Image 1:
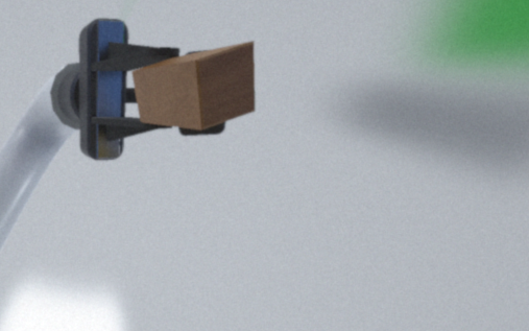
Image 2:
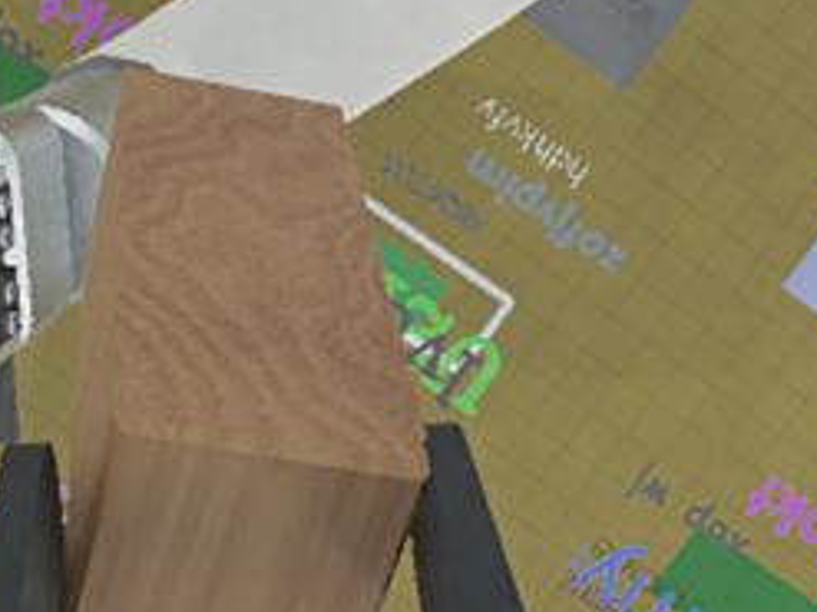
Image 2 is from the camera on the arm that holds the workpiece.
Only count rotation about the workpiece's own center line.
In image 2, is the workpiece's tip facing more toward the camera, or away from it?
away
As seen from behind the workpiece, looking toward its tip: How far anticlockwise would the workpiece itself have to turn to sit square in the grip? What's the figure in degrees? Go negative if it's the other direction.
16
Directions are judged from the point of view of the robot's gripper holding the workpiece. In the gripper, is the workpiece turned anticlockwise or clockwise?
clockwise
